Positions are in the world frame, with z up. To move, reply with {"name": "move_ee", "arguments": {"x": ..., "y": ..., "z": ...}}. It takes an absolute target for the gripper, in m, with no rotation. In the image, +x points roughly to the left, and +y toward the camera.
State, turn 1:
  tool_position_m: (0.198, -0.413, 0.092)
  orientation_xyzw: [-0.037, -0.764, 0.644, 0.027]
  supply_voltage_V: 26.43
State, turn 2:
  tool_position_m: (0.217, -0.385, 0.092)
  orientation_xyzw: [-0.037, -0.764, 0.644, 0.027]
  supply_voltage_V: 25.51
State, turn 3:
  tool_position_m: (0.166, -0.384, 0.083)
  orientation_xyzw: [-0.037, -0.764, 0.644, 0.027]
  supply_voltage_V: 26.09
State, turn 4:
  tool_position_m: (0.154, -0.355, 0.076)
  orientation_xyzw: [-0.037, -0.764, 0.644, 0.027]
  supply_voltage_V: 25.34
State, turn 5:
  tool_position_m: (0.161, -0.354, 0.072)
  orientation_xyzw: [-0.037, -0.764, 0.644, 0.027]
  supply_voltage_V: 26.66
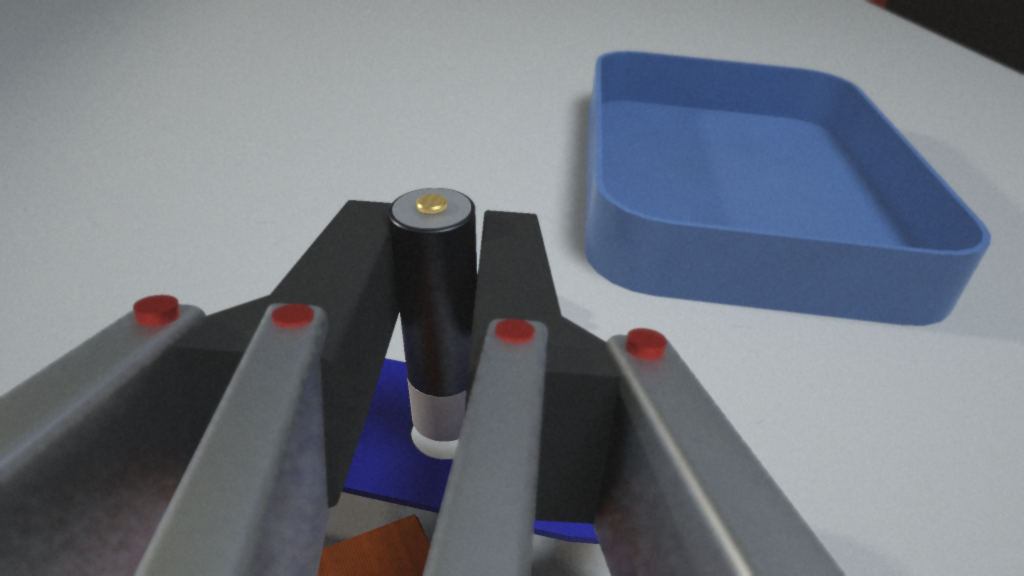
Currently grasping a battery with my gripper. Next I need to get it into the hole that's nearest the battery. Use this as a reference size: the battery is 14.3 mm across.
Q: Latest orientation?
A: [-0.037, -0.764, 0.644, 0.027]
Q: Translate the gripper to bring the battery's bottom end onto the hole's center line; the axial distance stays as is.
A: {"name": "move_ee", "arguments": {"x": 0.161, "y": -0.356, "z": 0.072}}
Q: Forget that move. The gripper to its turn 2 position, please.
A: {"name": "move_ee", "arguments": {"x": 0.217, "y": -0.385, "z": 0.092}}
